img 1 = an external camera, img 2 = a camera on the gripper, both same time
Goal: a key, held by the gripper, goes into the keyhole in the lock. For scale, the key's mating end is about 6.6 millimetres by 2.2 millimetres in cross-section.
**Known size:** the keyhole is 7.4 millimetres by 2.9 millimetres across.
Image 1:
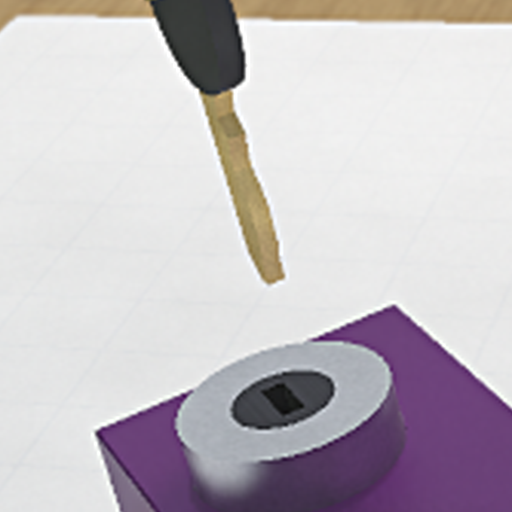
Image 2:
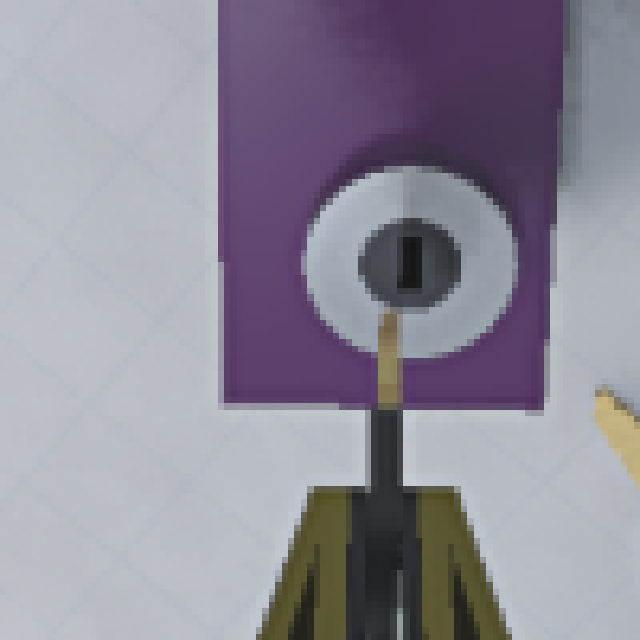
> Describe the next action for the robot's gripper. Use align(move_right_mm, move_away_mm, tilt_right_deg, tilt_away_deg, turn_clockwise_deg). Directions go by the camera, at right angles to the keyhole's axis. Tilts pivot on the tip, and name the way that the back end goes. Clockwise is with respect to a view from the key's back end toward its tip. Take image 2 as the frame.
align(2.6, 1.7, 1, -6, 1)
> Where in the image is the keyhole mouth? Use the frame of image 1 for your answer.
(282, 399)
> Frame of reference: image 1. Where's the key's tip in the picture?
(274, 279)
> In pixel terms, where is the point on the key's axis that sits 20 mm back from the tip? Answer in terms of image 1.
(225, 121)
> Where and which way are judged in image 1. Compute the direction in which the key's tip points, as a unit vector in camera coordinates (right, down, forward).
[0.29, 0.90, 0.33]
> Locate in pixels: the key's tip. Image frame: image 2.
(389, 316)
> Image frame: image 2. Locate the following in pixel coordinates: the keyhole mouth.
(410, 265)
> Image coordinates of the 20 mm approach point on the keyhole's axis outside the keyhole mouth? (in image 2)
(413, 347)
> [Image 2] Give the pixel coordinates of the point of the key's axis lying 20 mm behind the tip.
(387, 427)
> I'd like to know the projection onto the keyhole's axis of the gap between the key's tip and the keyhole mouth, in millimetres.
16.0
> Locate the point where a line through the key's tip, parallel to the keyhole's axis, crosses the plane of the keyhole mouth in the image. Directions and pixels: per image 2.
(389, 252)
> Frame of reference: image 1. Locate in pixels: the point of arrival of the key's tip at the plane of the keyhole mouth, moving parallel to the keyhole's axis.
(307, 396)
